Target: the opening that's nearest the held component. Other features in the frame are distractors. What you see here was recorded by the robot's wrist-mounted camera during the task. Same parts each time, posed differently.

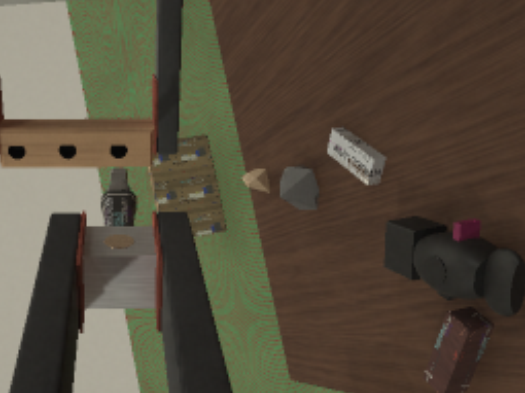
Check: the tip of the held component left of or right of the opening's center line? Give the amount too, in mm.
0.0 mm
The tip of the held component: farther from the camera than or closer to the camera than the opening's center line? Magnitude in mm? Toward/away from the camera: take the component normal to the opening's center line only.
0.0 mm
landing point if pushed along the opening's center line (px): (118, 150)

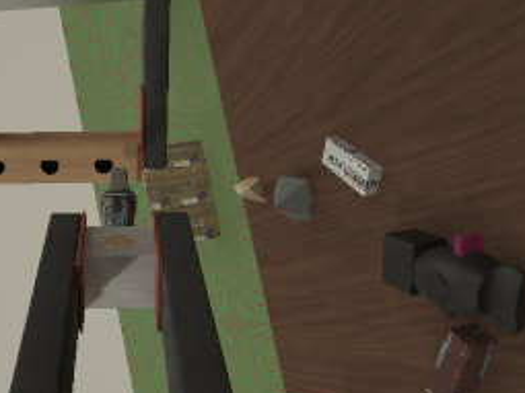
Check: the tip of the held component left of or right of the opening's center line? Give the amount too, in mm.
right, 6.0 mm
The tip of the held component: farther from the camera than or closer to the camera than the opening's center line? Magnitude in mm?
closer, 0.8 mm
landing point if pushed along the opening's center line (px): (118, 163)

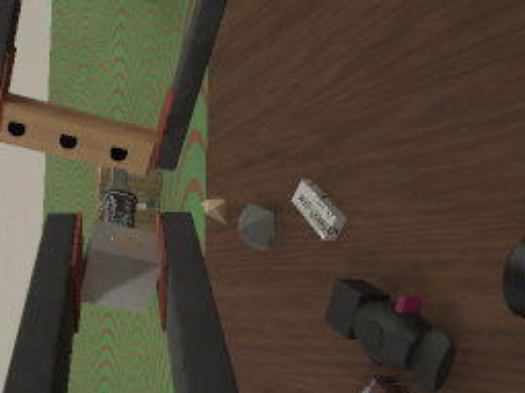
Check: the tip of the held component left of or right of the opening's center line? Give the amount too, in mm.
left, 0.1 mm
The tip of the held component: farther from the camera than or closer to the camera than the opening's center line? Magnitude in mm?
closer, 0.1 mm
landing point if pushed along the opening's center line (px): (118, 152)

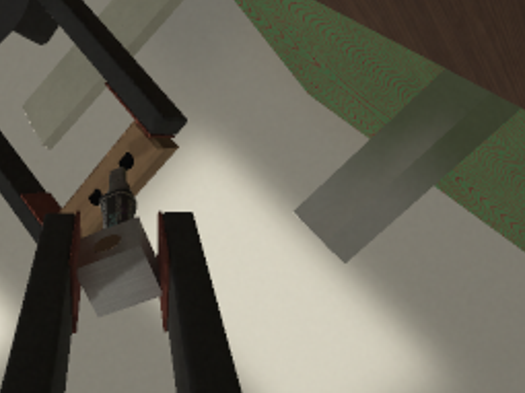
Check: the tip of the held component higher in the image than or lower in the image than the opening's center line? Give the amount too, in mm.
lower, 3.5 mm
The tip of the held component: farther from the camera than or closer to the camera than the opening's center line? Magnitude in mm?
closer, 2.8 mm
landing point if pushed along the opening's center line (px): (133, 168)

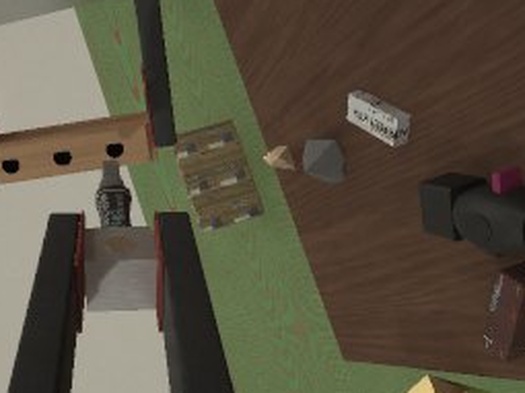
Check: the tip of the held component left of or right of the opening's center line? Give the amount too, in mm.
left, 1.8 mm
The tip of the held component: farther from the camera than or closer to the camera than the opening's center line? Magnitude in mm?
farther, 0.9 mm
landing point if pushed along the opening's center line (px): (110, 151)

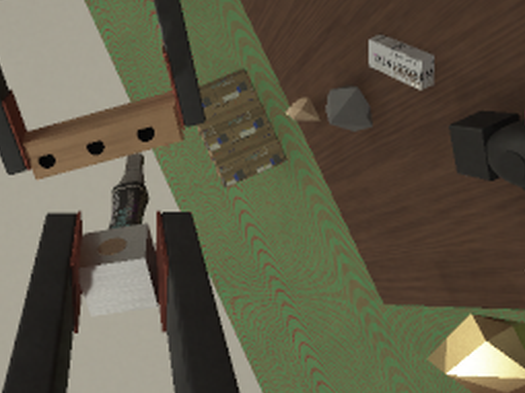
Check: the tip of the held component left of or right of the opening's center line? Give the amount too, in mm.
left, 5.2 mm
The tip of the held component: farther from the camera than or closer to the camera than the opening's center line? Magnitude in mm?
farther, 0.4 mm
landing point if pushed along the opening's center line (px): (133, 136)
